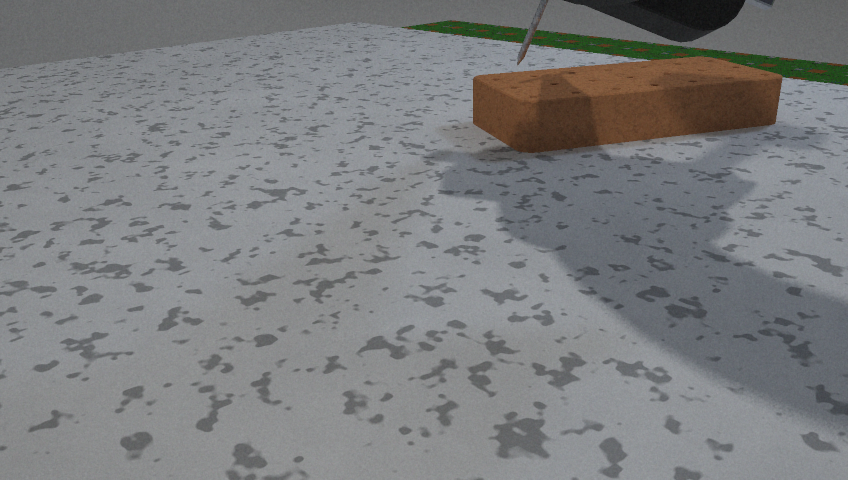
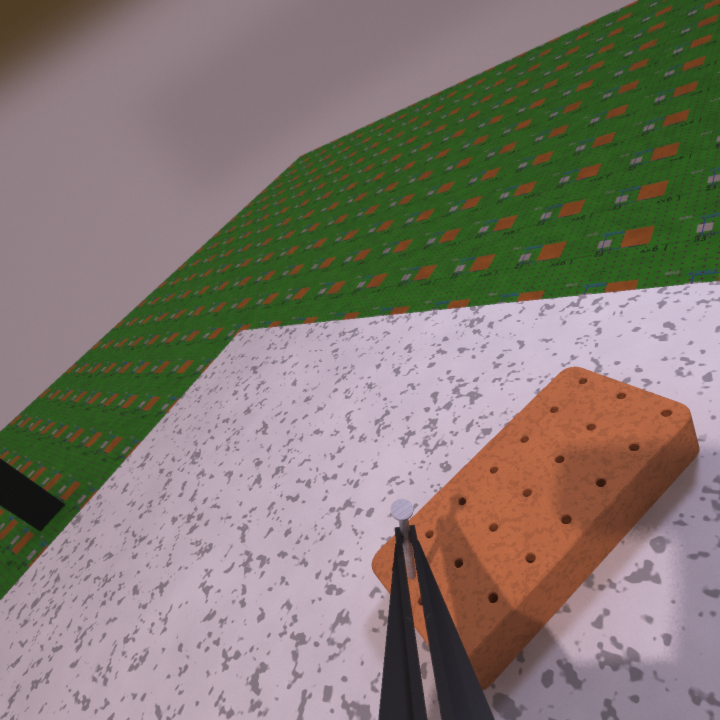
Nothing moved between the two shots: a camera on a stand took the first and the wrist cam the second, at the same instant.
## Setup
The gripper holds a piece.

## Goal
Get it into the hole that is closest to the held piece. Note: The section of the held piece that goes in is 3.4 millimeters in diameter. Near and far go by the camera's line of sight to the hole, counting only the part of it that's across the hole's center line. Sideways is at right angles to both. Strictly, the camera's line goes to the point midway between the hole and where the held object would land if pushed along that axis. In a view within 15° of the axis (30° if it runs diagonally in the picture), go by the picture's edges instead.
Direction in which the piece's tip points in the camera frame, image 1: [-0.30, 0.75, 0.59]
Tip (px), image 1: x=517, y=65
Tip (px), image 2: x=412, y=579
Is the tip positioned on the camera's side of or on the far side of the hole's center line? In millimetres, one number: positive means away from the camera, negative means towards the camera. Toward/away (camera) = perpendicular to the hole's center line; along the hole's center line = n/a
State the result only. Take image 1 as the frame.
3.7
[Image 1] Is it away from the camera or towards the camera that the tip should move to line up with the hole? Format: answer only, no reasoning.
Towards
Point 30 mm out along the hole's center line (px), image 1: x=515, y=25
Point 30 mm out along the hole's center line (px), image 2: x=389, y=565
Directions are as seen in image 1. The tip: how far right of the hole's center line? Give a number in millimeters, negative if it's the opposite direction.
1.5
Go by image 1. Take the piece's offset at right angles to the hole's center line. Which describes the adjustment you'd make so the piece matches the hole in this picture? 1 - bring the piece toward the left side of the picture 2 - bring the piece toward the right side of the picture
1
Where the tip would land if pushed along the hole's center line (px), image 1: x=516, y=85
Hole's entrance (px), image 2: x=421, y=600
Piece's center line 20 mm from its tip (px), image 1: x=532, y=28
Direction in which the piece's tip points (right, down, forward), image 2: [0.13, 0.69, 0.71]
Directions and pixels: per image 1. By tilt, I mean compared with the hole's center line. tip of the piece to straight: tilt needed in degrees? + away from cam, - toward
-13.5°
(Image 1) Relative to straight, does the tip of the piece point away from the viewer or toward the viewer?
away
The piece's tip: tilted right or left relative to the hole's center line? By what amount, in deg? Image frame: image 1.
20.1° left
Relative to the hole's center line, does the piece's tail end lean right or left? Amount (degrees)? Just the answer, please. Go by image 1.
20.1° right
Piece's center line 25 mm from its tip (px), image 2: x=408, y=555
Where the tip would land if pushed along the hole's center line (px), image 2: x=423, y=591
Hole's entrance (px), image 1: x=513, y=87
